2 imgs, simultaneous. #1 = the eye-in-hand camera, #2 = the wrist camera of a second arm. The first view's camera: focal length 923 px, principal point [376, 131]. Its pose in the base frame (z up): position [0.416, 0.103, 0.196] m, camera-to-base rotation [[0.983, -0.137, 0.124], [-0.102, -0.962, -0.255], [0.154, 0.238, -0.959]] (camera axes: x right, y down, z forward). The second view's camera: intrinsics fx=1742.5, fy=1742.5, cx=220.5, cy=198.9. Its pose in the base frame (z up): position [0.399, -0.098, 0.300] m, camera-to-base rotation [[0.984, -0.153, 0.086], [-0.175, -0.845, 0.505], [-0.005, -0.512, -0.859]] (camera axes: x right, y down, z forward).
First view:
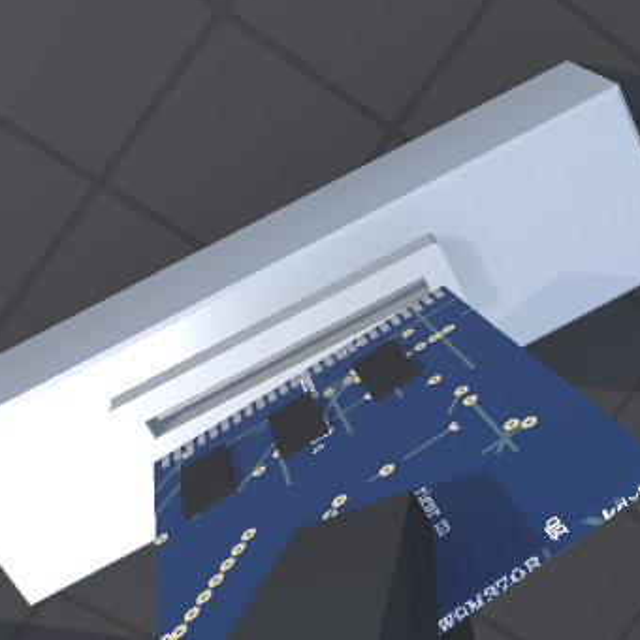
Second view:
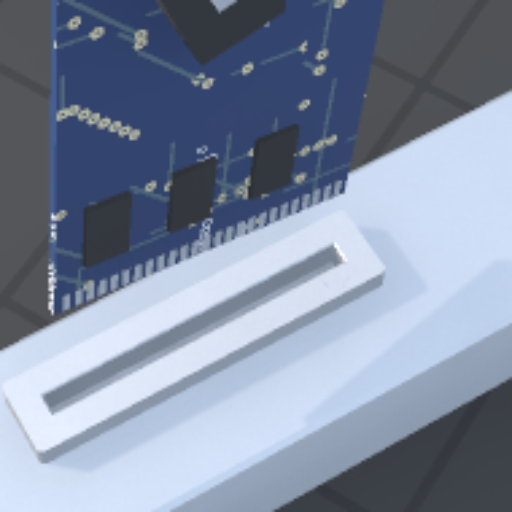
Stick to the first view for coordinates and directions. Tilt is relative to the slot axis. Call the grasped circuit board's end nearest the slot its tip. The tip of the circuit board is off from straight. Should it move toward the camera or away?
toward
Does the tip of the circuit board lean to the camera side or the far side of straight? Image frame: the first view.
It leans to the far side, by 8°.
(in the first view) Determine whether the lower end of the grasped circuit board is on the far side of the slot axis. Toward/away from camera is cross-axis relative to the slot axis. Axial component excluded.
No
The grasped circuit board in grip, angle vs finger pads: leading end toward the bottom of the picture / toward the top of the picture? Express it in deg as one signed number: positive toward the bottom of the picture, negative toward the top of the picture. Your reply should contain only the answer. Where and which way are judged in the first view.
+5
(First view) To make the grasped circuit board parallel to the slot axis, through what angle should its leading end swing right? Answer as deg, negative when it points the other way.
+6
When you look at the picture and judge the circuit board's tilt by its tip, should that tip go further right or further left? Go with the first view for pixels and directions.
The tip should go further right.
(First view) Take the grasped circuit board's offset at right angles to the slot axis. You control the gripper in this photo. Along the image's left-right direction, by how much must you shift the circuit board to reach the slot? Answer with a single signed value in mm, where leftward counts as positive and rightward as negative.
+2 mm
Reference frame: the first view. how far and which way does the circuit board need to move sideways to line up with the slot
2 mm left
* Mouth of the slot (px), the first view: [290, 358]
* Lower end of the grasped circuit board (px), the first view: [305, 375]
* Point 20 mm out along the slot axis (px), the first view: [299, 420]
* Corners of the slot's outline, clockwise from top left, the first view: [146, 422], [423, 277], [432, 294], [156, 439]
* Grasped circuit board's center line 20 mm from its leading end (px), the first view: [330, 426]
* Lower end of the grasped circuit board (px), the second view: [201, 248]
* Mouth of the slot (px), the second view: [197, 326]
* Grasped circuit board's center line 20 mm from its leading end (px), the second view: [211, 164]
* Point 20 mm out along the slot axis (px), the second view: [194, 266]
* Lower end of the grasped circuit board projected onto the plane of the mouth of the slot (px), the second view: [203, 296]
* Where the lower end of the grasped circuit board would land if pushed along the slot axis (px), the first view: [297, 329]
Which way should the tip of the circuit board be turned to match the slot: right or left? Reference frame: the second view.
Right
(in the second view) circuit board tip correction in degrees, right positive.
5
